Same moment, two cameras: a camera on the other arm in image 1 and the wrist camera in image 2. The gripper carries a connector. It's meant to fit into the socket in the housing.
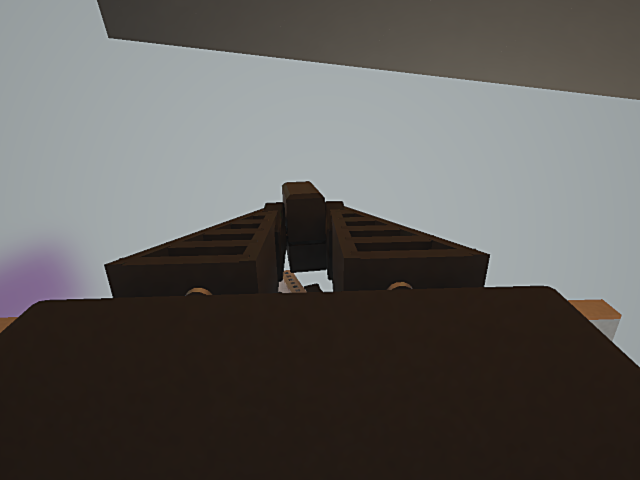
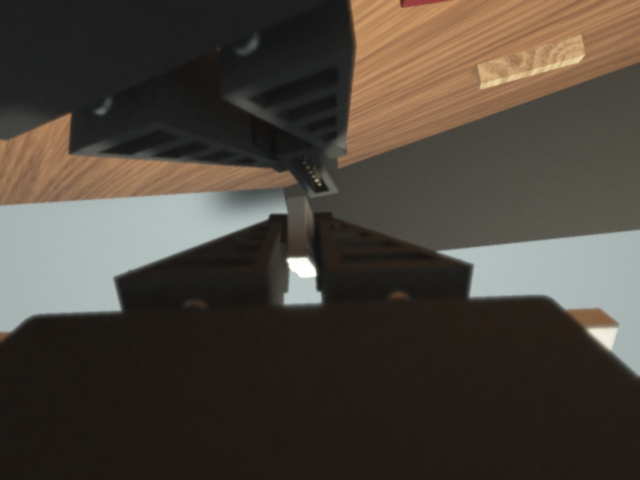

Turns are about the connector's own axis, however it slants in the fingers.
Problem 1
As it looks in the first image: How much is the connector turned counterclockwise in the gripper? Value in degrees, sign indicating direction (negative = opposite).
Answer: -8
